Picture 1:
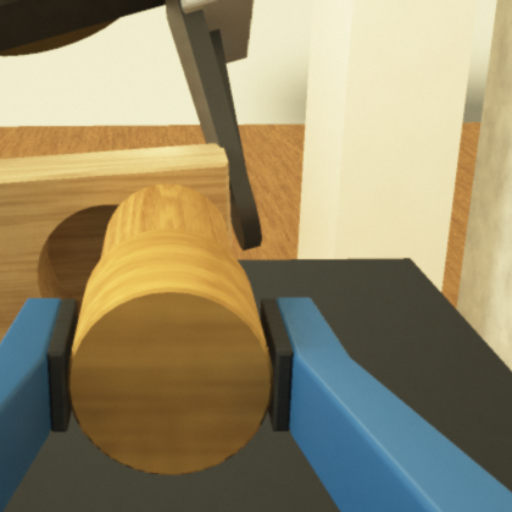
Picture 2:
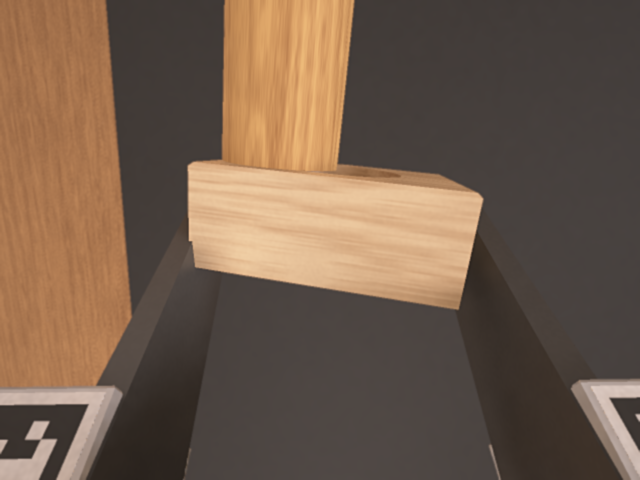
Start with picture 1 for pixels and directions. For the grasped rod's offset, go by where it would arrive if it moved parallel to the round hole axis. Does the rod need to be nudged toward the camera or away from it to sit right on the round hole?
Away from it
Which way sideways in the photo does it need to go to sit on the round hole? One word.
left
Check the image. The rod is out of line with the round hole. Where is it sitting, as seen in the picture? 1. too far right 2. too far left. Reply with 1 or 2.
1
